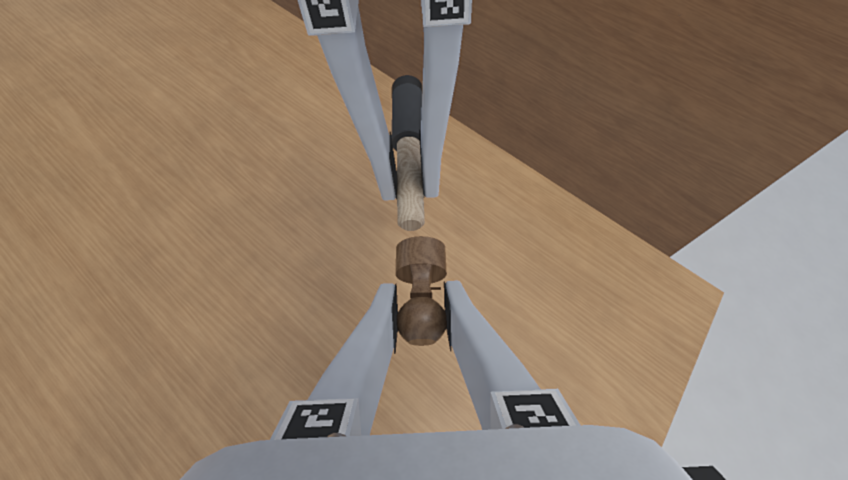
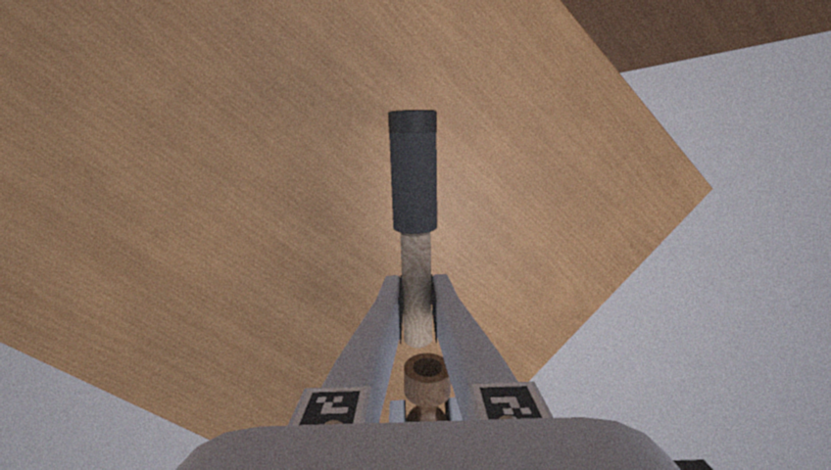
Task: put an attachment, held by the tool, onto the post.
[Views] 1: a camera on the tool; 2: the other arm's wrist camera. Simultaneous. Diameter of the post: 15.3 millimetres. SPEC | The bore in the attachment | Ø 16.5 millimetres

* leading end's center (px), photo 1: (420, 248)
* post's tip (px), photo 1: (411, 225)
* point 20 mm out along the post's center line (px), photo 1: (412, 257)
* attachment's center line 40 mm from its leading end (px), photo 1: (421, 321)
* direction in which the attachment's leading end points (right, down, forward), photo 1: [-0.02, -0.87, 0.49]
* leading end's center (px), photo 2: (427, 367)
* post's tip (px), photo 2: (418, 342)
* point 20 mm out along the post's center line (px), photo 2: (419, 374)
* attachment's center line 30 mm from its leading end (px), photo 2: (426, 411)
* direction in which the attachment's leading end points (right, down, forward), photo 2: [0.00, -0.95, -0.30]
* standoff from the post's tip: 15 mm
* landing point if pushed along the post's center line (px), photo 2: (427, 342)
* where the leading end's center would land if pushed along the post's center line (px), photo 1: (419, 224)
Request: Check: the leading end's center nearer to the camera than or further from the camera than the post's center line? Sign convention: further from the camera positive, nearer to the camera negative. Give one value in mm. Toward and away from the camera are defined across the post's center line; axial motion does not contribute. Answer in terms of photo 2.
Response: 0
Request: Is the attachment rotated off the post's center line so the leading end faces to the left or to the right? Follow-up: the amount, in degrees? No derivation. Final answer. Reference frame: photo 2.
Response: right, 2°
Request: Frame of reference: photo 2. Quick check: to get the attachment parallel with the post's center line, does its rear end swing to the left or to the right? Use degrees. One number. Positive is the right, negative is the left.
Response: 2
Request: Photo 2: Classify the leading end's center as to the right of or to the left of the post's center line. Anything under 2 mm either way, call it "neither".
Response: right
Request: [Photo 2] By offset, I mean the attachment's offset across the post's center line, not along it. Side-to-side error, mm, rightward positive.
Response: 5 mm
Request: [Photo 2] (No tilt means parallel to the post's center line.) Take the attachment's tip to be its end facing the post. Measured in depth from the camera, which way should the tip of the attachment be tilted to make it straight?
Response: Away from the camera
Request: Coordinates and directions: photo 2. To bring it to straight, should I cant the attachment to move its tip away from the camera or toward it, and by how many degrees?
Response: Tip away from the camera, 2°
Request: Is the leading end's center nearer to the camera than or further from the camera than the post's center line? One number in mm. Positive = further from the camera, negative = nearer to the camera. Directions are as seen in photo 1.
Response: -1
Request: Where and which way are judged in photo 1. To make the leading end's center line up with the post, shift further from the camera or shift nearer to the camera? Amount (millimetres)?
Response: further, 1 mm
